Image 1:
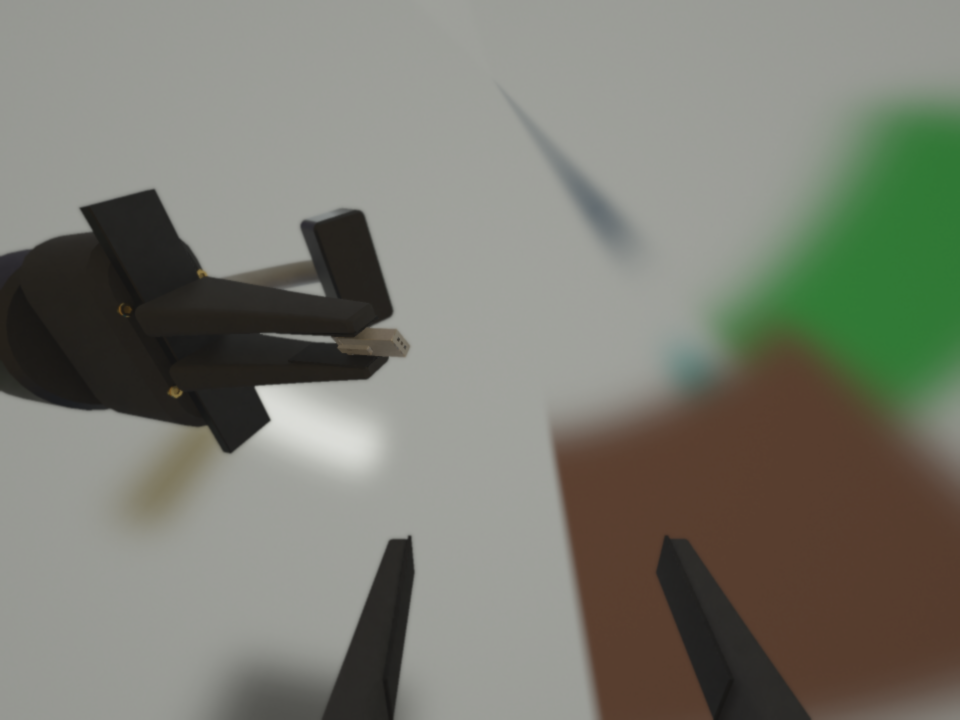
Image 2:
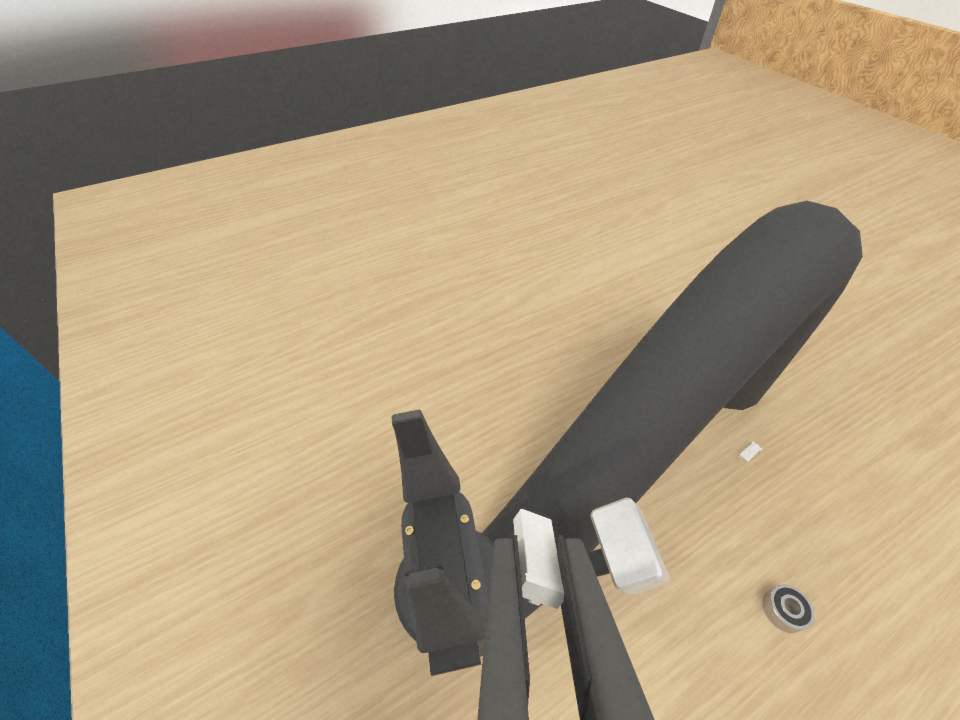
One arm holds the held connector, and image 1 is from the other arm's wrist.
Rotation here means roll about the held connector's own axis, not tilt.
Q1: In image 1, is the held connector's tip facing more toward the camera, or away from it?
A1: toward

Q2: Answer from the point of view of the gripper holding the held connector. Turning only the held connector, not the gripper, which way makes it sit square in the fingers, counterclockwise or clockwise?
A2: counterclockwise

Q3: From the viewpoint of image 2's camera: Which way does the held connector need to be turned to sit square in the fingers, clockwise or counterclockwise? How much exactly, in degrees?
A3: 25.9° counterclockwise

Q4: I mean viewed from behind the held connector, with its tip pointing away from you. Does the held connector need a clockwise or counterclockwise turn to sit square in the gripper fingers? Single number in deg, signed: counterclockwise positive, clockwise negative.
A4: 25.9
